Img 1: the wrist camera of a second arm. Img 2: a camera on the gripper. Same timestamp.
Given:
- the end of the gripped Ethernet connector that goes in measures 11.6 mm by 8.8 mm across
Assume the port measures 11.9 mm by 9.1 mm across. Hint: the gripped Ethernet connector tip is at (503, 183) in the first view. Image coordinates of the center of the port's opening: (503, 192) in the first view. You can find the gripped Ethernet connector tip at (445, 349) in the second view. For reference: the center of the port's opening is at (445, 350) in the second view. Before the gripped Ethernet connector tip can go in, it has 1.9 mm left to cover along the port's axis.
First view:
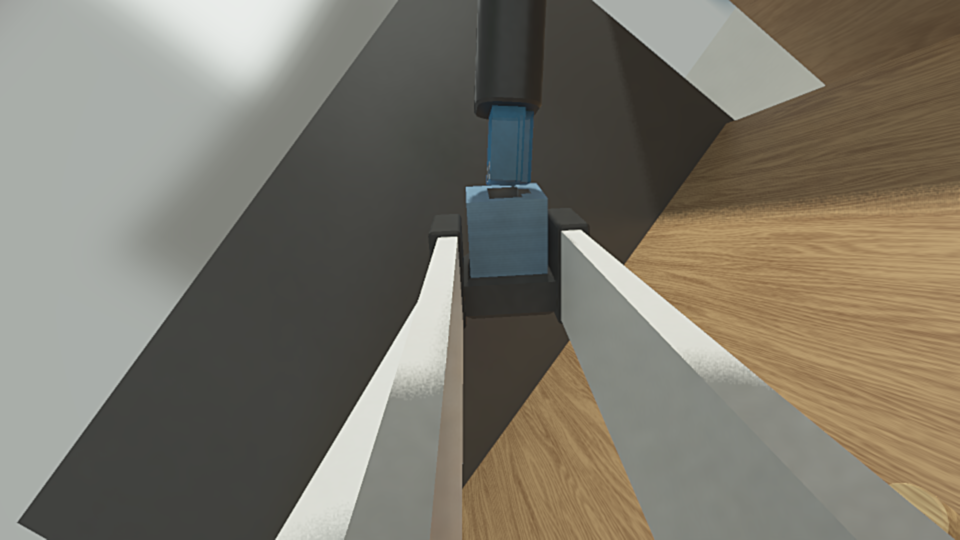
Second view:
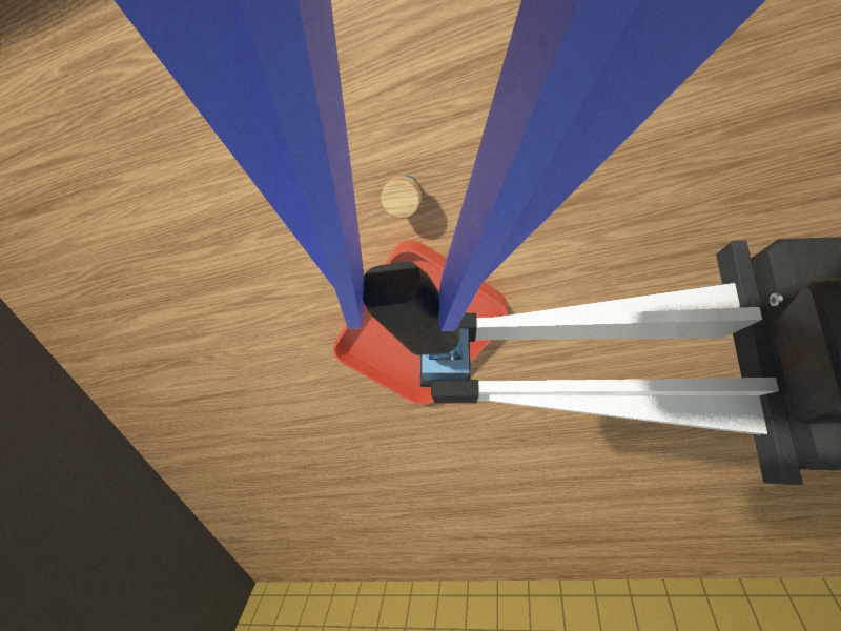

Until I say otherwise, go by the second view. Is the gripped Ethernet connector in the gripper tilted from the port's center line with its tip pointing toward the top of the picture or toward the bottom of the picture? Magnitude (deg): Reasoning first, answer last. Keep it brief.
Tip at (445, 349)
50 mm back along its center line: (395, 289)
If it were straight, that would be at (445, 303)
The difference has a component of 17.0 px toward the top of the picture
At about 3.65 px/mm, that's 17.0 / 3.65 = 4.7 mm
Its back end leans asin(4.7 / 50) = 5° that way, so its tip points toward the bottom of the picture
Answer: Down, 5°

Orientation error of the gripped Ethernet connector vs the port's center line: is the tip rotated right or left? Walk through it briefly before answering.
Tip at (445, 349)
50 mm back along its center line: (395, 289)
If it were straight, that would be at (445, 303)
The difference has a component of 50.8 px left
At about 3.88 px/mm, that's 50.8 / 3.88 = 13.1 mm
Its back end leans asin(13.1 / 50) = 15° that way, so its tip points right
Answer: Right
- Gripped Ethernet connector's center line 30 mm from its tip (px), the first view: (509, 38)
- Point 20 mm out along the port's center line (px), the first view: (500, 93)
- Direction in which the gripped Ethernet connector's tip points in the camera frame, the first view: [-0.04, 1.00, 0.09]
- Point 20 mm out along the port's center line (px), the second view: (445, 336)
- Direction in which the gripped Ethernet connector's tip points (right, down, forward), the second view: [0.31, 0.38, 0.87]
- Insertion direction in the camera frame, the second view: [0.05, 0.30, 0.95]
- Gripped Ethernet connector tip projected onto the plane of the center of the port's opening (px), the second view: (445, 350)
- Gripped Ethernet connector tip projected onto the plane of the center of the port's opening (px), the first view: (503, 192)
